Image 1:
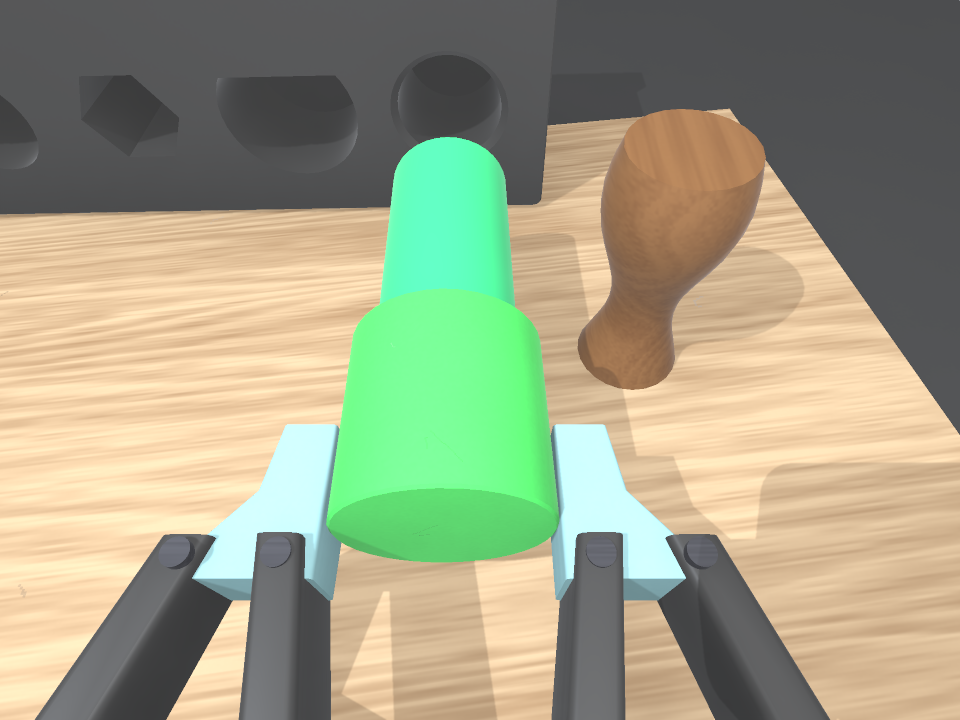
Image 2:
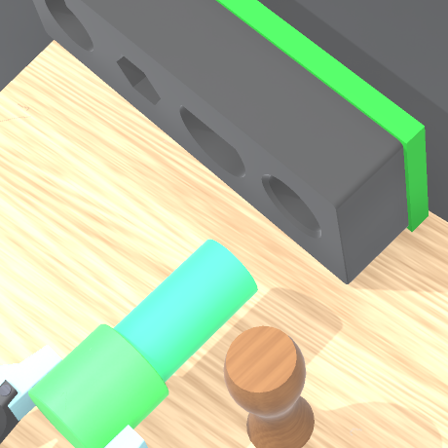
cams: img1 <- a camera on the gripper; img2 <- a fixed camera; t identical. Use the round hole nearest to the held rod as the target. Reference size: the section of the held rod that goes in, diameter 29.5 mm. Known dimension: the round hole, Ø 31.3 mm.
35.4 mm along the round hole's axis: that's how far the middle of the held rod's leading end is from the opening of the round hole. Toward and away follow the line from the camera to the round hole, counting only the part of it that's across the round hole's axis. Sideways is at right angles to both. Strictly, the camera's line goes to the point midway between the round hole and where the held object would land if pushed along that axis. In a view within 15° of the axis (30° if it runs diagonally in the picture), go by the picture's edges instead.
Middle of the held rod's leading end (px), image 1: (449, 188)
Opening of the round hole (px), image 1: (449, 111)
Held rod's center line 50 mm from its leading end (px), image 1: (447, 338)
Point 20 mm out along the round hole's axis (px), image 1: (447, 151)
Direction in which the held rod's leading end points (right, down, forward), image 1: [-0.02, -0.82, 0.58]
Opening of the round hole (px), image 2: (291, 206)
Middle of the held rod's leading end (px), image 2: (232, 265)
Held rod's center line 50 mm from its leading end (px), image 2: (141, 353)
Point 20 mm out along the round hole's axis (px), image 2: (256, 238)
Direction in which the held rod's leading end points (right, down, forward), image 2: [0.66, -0.63, 0.42]
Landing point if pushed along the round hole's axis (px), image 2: (293, 208)
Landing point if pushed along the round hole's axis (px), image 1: (453, 113)
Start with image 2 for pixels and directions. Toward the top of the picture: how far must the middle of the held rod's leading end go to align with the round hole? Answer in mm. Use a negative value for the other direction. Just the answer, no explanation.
1.3
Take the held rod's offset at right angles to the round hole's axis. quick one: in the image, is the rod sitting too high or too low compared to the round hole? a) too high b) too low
b
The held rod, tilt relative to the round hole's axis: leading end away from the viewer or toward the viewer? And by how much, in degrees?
Away, 0.8°
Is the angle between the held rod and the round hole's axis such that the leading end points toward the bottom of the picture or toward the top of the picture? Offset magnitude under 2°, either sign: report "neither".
neither
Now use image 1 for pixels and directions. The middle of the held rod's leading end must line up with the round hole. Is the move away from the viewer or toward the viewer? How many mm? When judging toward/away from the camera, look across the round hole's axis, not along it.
Toward, 0.3 mm
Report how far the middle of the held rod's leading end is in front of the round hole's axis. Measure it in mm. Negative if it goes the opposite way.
-0.3
